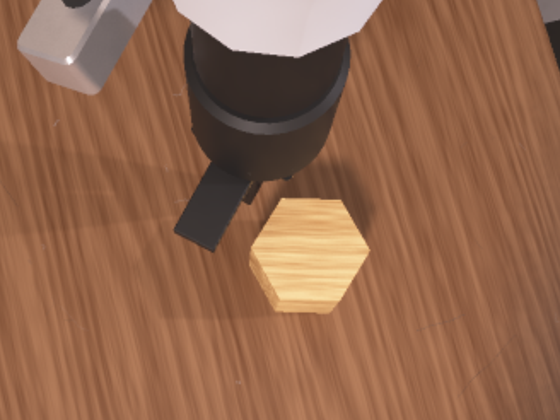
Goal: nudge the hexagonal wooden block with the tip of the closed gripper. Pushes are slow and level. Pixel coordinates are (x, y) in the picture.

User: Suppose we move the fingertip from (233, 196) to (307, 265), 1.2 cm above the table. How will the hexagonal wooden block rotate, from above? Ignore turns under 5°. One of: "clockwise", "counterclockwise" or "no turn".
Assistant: no turn
